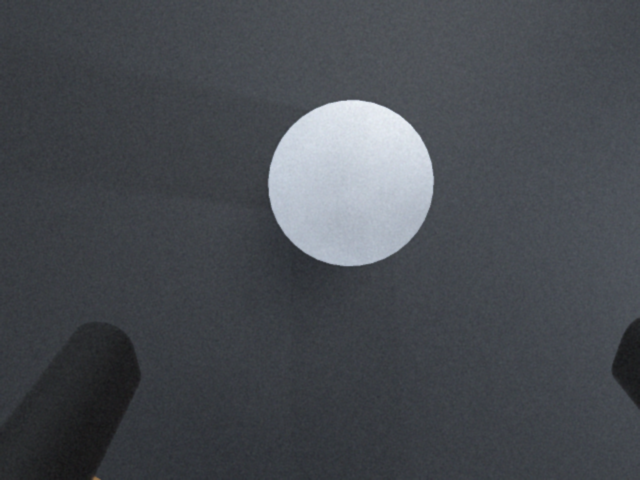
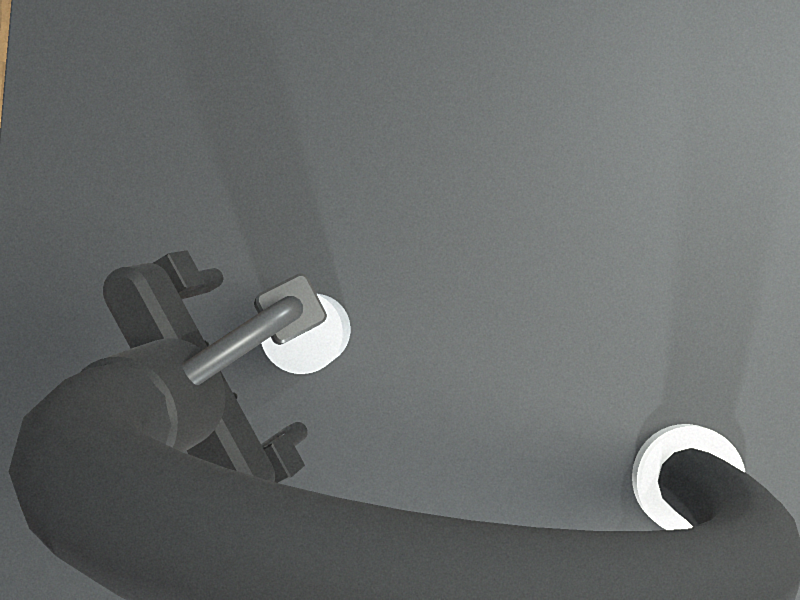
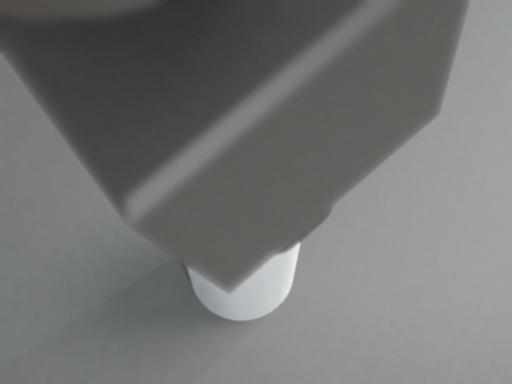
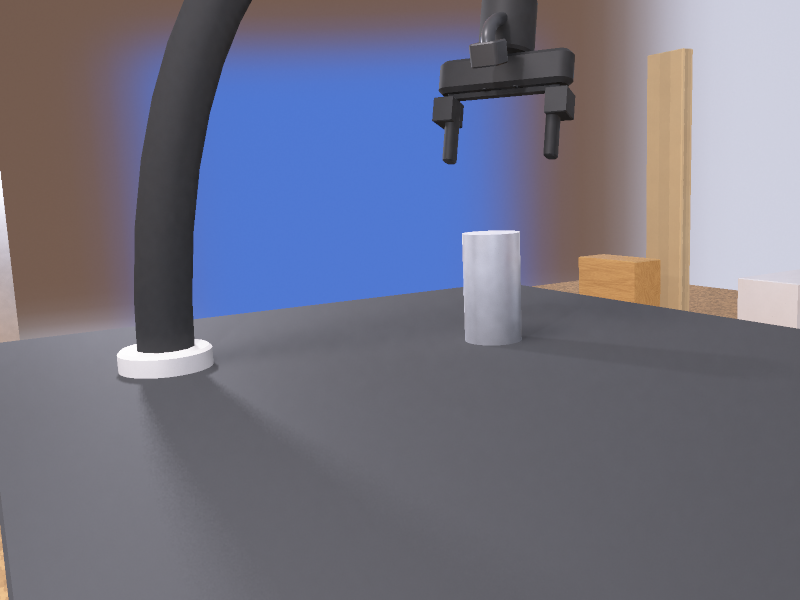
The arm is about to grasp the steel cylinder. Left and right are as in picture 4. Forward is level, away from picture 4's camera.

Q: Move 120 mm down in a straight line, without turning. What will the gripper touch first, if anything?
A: Nothing
